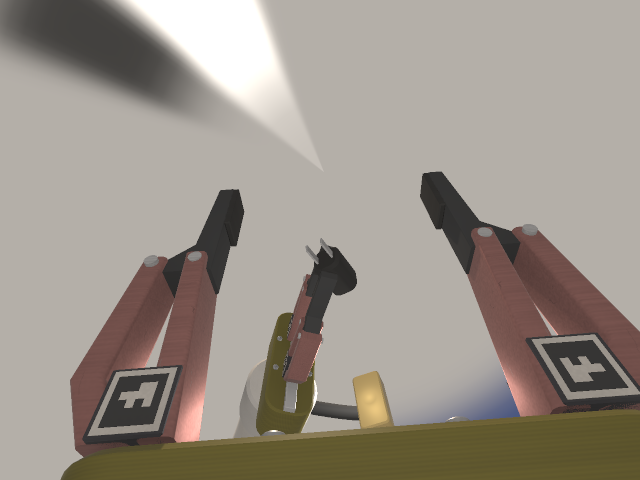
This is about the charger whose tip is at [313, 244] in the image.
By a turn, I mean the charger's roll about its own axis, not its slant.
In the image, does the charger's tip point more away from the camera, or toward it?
Toward
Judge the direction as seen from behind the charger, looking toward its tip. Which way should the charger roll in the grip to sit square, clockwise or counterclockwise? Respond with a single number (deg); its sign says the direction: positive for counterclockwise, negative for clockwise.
-1
